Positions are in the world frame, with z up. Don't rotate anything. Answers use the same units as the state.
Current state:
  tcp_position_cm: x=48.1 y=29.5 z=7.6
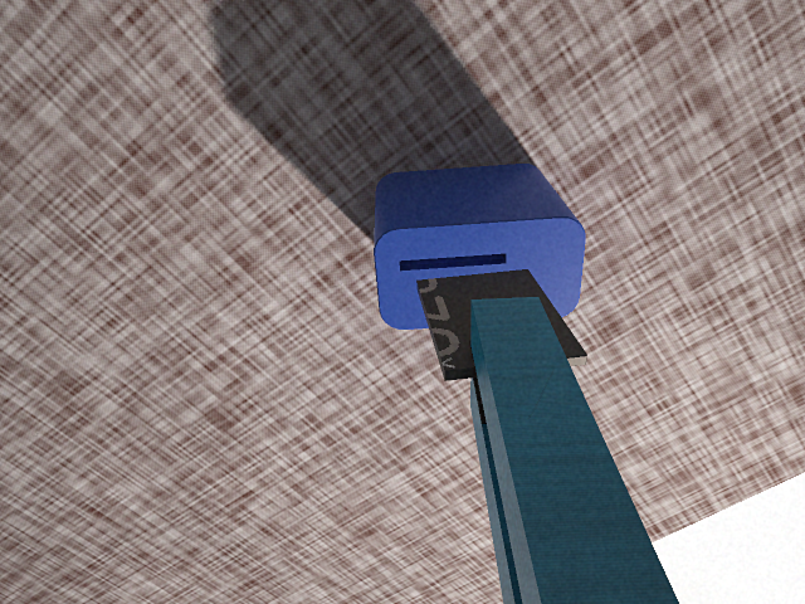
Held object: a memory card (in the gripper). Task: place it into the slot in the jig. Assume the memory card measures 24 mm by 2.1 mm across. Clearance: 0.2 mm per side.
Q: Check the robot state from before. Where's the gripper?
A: x=48.1 y=29.5 z=7.6
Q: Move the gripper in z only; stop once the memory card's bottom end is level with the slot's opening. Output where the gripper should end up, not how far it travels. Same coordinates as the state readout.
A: x=48.1 y=29.5 z=6.5
